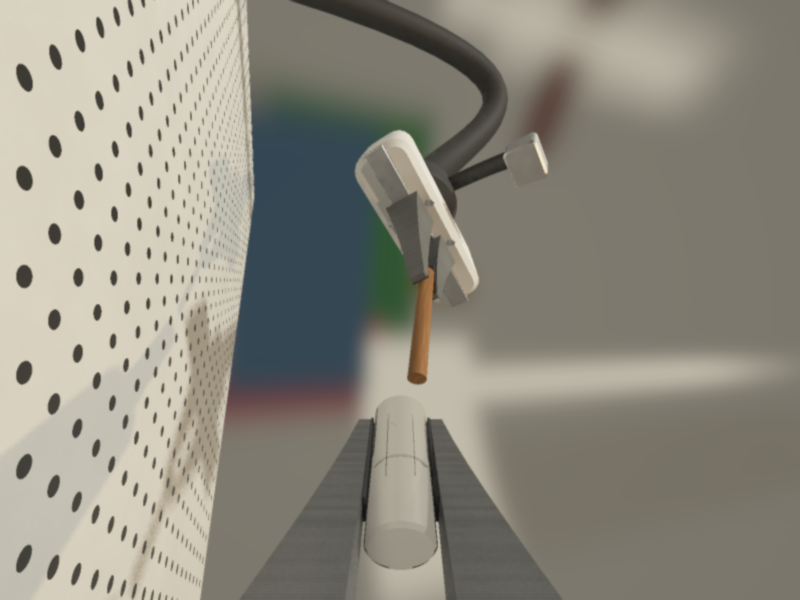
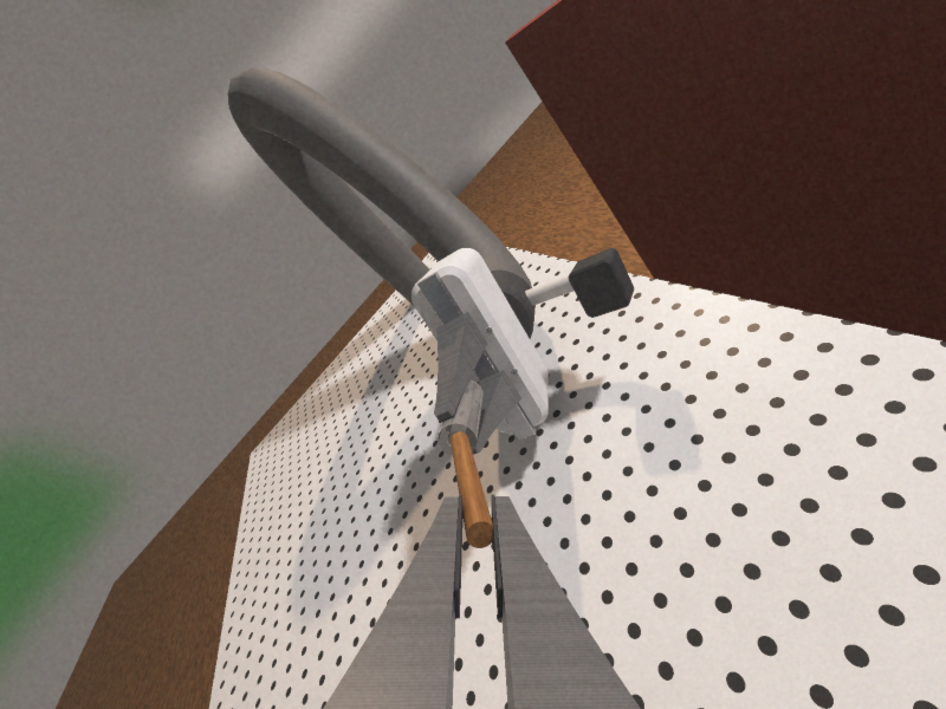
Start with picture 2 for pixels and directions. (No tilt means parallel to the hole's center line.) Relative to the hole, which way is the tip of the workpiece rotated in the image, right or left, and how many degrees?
Left, 9 degrees
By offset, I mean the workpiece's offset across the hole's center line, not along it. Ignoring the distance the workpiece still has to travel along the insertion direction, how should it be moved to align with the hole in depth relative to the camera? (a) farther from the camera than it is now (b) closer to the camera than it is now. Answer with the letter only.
a
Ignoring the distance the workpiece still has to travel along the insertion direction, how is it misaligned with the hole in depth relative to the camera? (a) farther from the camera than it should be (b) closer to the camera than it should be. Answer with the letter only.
b
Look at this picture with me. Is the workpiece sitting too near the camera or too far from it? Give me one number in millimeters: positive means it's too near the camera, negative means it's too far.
+9.9 mm
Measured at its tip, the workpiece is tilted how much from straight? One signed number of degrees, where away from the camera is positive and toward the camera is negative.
+17°
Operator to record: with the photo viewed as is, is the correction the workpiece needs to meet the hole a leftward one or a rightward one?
Leftward
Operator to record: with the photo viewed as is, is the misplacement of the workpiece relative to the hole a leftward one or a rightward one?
Rightward
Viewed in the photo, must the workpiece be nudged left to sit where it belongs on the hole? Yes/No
Yes
